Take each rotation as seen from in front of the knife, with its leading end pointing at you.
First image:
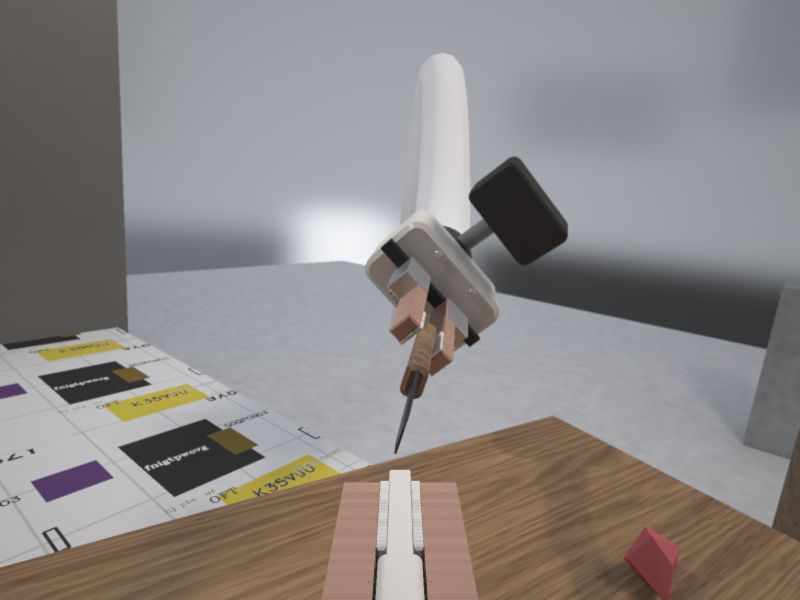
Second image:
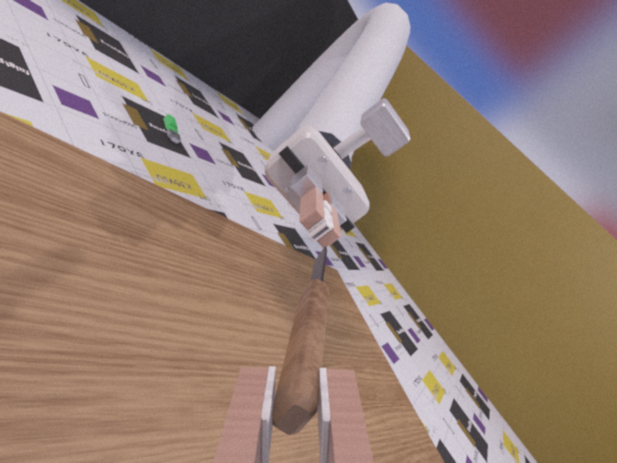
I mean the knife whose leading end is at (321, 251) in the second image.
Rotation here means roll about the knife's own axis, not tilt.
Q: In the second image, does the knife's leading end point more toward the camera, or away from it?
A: away
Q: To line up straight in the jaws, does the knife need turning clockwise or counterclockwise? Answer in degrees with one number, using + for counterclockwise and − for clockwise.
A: -31
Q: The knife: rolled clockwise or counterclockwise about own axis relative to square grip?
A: counterclockwise
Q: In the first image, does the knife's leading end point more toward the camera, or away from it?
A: toward
